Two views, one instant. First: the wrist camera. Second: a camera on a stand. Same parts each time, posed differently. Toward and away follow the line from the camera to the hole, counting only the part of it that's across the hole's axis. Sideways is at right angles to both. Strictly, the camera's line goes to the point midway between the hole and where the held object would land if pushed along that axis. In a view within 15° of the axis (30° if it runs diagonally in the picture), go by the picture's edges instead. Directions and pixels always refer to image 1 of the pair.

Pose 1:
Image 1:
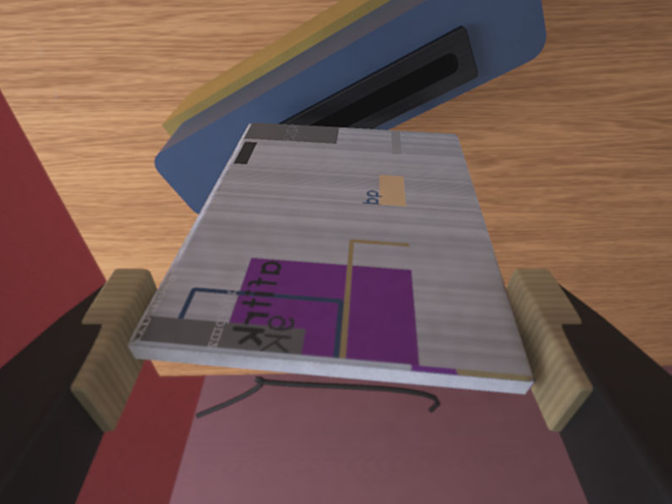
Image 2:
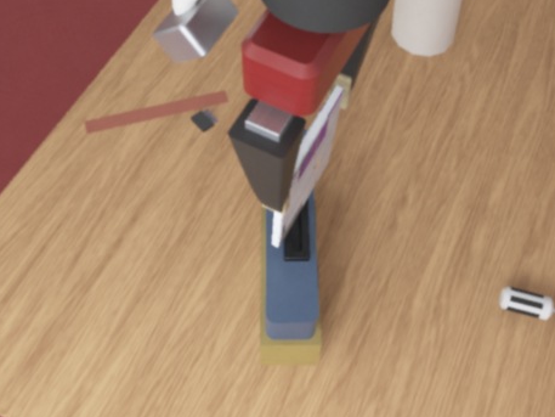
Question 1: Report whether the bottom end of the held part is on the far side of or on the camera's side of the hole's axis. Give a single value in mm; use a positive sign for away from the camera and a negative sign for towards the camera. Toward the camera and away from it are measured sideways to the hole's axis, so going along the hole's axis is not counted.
4.9

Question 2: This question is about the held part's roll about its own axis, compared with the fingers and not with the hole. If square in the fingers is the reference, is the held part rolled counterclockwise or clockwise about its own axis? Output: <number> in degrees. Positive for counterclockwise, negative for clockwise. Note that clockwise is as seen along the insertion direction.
-1

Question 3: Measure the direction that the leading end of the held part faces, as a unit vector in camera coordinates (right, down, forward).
[0.09, -0.68, 0.73]

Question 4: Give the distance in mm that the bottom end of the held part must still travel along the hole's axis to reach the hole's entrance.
12.6 mm

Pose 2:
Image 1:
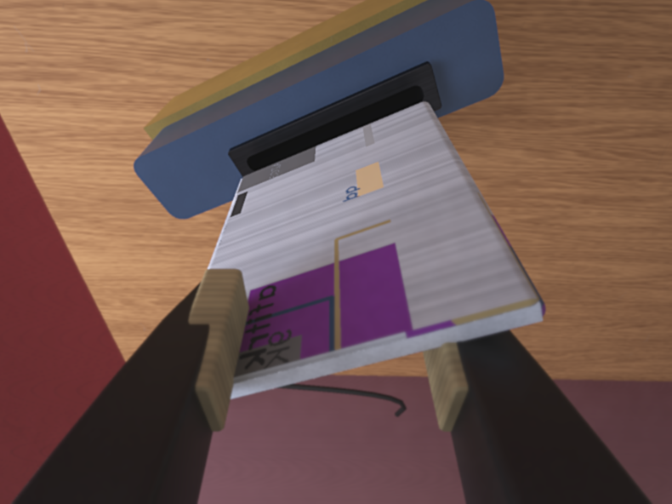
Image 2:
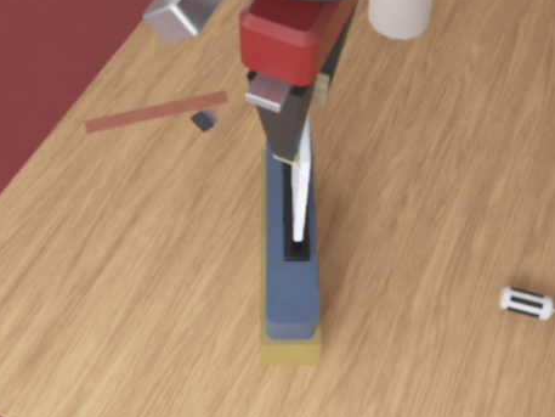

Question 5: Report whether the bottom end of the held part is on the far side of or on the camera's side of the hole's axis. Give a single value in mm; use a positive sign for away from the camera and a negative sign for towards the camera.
0.0

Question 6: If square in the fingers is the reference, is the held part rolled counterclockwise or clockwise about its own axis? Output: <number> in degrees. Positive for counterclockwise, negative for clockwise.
24

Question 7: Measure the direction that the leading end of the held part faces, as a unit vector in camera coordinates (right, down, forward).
[0.00, -0.63, 0.78]

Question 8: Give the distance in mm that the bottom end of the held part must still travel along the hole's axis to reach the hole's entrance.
17.4 mm

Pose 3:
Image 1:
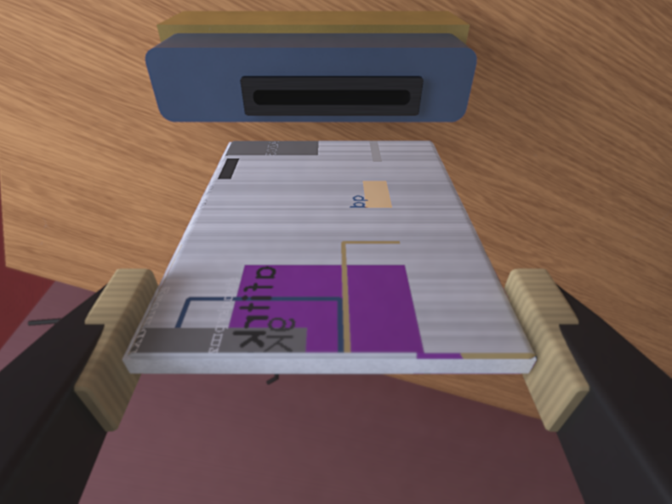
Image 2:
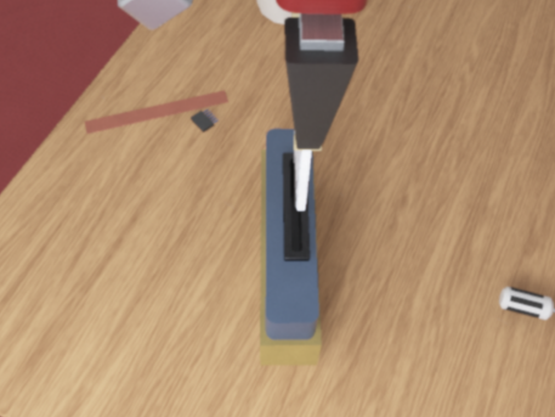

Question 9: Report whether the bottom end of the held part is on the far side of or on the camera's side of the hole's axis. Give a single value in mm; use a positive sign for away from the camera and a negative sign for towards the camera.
0.0

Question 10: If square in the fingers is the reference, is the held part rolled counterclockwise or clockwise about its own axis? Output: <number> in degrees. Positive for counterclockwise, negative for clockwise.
0

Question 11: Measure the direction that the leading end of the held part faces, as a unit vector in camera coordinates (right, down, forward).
[0.00, -0.63, 0.78]

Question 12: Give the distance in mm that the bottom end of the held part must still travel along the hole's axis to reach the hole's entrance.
64.9 mm

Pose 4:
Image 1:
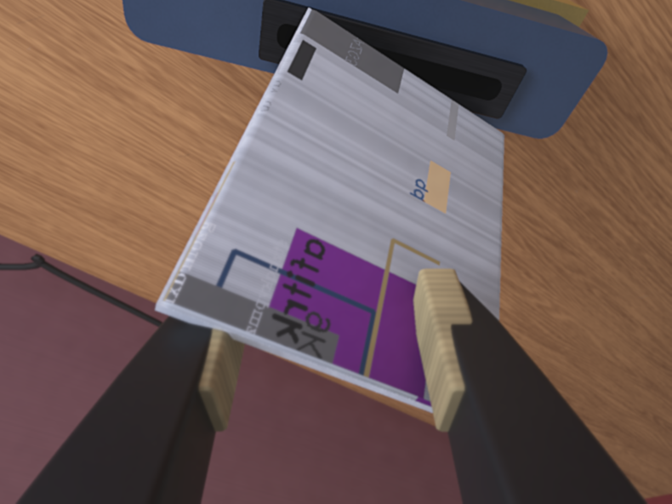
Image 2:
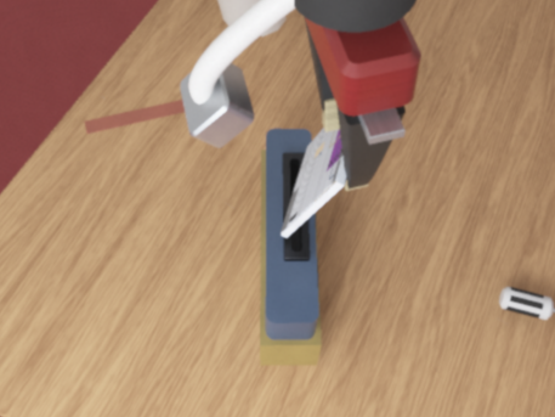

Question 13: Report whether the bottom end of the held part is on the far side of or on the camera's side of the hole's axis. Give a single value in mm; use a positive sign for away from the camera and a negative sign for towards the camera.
5.3

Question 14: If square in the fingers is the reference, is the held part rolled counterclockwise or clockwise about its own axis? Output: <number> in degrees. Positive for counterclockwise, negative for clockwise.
-26

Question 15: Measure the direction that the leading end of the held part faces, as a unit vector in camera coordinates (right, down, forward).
[0.24, -0.83, 0.50]

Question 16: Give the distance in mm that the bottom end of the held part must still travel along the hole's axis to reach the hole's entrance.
9.4 mm
